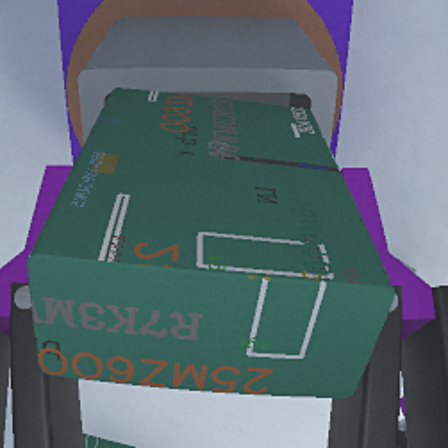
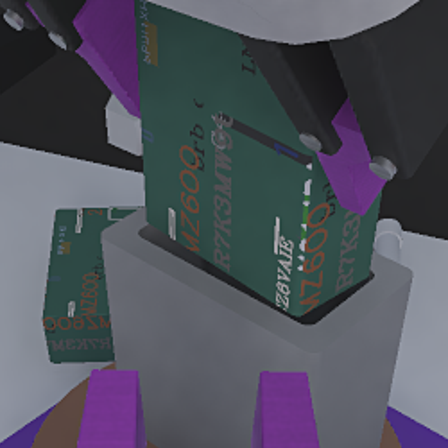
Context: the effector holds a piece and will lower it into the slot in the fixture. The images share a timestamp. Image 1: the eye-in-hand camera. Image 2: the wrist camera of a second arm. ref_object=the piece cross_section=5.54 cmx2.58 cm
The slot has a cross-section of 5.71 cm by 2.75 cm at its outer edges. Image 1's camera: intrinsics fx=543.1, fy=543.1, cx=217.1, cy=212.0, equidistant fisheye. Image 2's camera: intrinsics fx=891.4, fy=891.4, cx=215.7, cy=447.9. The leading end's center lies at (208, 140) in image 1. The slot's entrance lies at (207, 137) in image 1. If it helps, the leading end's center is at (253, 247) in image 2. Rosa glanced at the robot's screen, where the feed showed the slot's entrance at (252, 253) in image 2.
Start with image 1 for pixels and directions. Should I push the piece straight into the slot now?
No. Twist the piece 6.1° anticlockwise, as seen from its back end. Then slide it straight in.

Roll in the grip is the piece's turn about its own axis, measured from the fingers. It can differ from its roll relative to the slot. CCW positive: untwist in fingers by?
+6.1°

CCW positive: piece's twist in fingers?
-6.1°

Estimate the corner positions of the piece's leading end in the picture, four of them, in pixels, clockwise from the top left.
(112, 88), (312, 110), (295, 190), (109, 170)

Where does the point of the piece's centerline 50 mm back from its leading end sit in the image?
(207, 240)

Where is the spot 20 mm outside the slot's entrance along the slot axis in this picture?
(208, 171)

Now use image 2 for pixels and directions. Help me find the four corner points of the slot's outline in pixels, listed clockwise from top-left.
(133, 233), (205, 189), (379, 274), (309, 328)

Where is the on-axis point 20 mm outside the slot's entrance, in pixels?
(255, 181)

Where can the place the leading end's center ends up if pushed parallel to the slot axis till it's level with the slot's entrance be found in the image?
(253, 253)

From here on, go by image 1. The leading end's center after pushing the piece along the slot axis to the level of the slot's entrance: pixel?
(208, 137)
